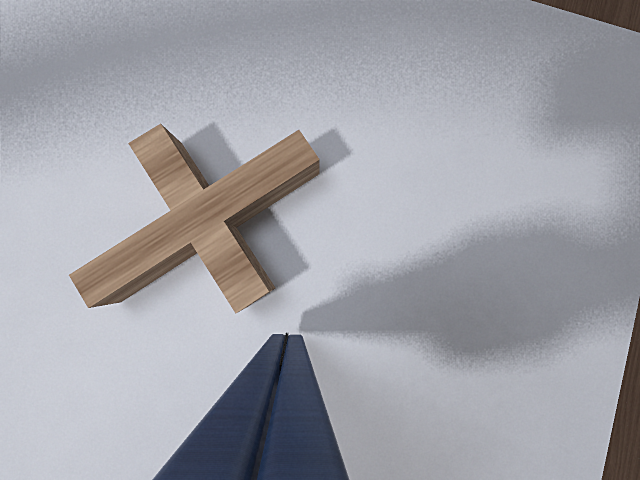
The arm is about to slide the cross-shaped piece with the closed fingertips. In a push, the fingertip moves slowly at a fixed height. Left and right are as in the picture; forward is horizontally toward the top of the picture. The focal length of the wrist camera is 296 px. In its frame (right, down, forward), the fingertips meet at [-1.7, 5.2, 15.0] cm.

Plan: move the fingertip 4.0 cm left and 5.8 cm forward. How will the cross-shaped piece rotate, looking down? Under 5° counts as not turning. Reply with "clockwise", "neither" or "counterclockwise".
neither

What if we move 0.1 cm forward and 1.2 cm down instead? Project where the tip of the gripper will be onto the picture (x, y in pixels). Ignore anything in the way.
[289, 335]
